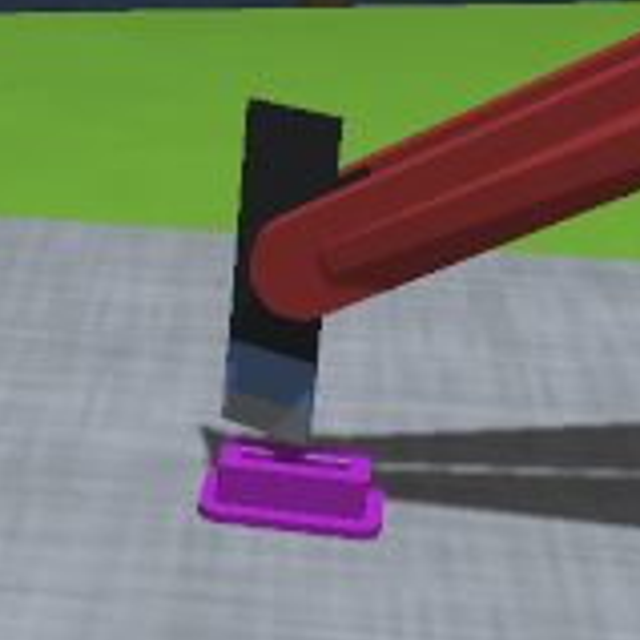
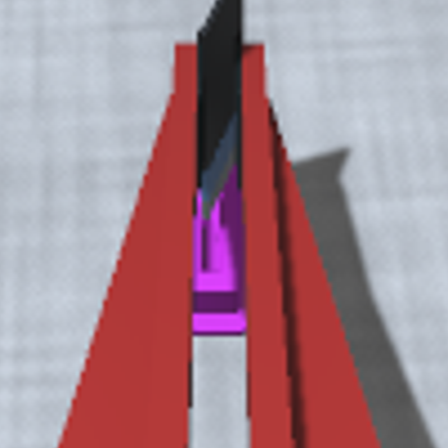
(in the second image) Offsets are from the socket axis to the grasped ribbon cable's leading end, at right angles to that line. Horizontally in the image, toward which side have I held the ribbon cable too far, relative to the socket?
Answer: The right.
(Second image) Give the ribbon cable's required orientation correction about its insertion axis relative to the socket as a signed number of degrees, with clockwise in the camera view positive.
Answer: -24°
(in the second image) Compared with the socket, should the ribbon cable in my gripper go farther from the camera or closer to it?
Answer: It should go closer to the camera.
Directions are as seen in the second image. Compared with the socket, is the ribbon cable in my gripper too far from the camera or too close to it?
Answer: It's too far from the camera.
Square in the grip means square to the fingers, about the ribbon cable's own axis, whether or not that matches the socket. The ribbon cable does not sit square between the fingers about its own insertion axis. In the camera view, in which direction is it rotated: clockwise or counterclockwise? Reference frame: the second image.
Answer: Clockwise
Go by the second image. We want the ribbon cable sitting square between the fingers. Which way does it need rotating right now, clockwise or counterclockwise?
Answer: It needs rotating counterclockwise, by 24°.
